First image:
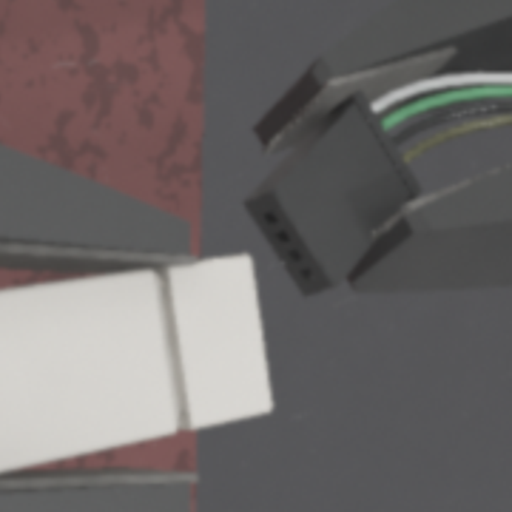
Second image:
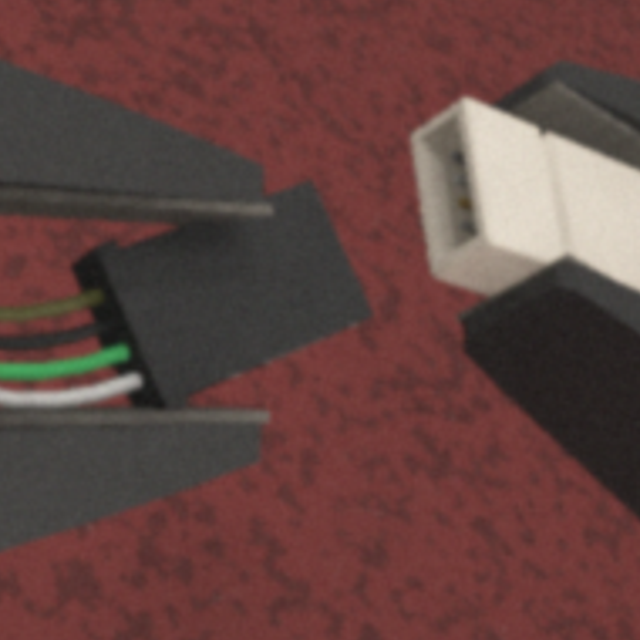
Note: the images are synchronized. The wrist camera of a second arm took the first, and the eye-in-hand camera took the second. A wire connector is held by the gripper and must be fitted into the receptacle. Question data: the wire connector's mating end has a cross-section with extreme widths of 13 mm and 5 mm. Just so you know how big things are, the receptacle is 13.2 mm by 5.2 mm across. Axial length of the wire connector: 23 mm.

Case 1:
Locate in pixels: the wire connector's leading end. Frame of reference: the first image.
(289, 246)
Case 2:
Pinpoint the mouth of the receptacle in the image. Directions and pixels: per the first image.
(240, 334)
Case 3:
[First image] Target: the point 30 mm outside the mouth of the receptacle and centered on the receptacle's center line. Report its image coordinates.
(451, 295)
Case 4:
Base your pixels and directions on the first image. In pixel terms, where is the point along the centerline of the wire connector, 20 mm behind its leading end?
(365, 158)
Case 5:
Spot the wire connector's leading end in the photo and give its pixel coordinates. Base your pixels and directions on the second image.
(330, 254)
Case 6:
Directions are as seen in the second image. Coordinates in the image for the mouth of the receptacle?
(447, 185)
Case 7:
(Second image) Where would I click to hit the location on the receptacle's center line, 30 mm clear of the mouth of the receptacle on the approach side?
(186, 87)
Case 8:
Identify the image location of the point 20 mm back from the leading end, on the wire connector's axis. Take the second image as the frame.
(144, 327)
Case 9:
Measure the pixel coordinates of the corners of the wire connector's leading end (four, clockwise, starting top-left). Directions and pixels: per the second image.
(286, 197), (313, 178), (376, 314), (346, 329)
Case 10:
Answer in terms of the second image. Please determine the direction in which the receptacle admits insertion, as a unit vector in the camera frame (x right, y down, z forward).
[0.80, 0.23, 0.56]
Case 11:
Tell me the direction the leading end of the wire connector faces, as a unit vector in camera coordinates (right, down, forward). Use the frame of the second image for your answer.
[0.80, -0.31, 0.52]
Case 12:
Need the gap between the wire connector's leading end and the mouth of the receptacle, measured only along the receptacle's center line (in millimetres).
11 mm
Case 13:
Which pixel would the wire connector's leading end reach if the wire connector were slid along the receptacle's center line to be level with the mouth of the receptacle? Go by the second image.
(423, 284)
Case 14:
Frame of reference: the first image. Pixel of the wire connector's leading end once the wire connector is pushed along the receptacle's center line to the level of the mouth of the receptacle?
(203, 258)
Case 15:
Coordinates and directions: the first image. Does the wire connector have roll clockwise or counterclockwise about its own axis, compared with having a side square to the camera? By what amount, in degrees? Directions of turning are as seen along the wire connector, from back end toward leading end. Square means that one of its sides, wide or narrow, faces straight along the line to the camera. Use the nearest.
Counterclockwise, 21.2°
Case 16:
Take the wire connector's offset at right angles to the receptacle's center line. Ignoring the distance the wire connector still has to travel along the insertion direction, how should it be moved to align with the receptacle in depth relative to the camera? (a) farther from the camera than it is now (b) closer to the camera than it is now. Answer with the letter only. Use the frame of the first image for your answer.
b
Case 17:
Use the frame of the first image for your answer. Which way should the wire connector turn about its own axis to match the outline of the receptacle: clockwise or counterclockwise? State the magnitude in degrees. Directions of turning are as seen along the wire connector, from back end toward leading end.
Counterclockwise, 6.9°
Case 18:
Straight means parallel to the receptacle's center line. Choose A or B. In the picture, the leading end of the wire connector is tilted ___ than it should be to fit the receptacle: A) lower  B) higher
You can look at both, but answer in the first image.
A
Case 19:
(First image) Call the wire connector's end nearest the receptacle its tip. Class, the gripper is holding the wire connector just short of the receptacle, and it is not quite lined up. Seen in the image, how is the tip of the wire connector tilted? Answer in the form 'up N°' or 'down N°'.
down 27.5°
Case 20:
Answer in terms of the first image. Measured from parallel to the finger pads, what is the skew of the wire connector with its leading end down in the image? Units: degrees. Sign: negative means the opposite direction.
19.5
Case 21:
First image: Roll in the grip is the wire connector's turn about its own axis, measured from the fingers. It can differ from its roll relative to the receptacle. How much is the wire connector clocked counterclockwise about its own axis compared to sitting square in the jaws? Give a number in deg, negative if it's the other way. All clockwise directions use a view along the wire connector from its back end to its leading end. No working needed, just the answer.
16.2
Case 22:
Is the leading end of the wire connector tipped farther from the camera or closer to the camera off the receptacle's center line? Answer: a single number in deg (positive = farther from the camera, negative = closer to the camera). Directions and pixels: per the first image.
-15.5
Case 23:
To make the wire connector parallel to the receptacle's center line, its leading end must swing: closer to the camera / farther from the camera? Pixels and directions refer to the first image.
Farther
